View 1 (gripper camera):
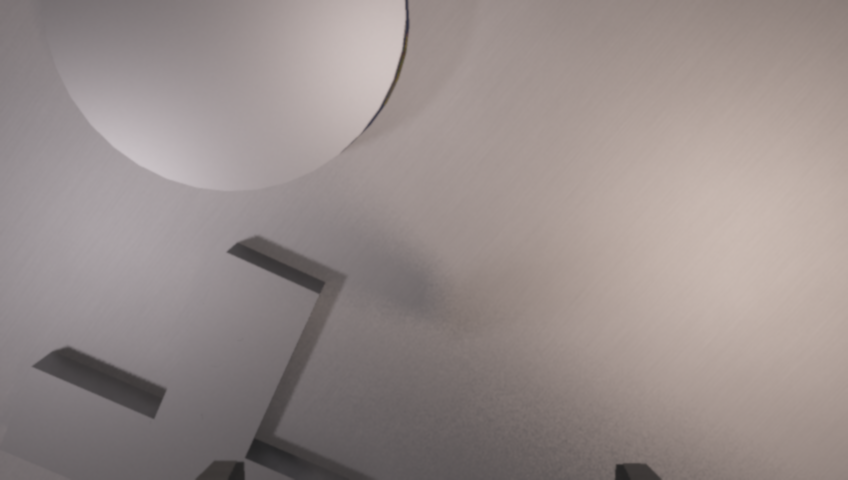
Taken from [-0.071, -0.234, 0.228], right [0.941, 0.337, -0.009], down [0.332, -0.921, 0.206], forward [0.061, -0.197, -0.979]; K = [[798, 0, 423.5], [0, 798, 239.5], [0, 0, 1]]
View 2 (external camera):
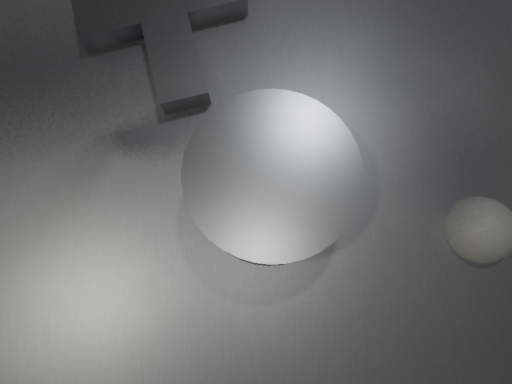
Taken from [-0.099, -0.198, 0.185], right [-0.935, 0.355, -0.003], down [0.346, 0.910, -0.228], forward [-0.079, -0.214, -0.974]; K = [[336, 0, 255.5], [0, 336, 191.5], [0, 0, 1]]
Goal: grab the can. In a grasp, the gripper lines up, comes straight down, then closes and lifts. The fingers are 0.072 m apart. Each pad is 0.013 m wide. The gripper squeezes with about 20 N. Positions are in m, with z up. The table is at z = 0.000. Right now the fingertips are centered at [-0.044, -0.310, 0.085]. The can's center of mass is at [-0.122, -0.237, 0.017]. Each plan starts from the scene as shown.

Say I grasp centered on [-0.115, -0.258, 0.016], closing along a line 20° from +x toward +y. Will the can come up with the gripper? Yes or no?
No

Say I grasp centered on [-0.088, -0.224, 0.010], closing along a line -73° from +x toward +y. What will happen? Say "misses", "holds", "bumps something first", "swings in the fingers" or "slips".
slips
